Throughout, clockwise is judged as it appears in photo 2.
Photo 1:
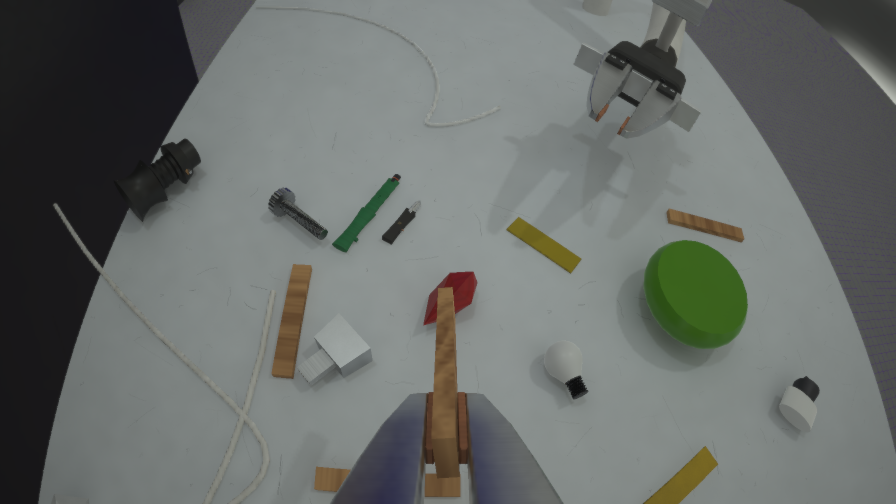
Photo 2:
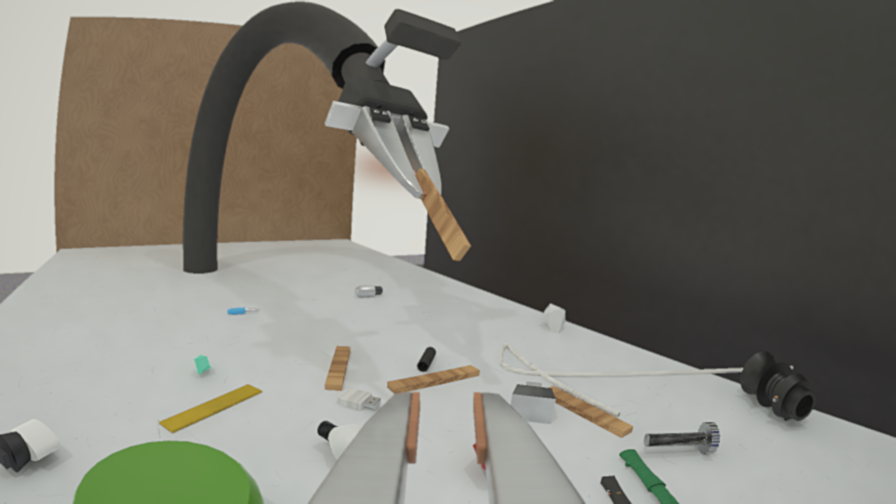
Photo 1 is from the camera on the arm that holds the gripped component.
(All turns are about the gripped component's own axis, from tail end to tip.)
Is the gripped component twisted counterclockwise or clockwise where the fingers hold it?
clockwise
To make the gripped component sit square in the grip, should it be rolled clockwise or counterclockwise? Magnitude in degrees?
counterclockwise, 5°
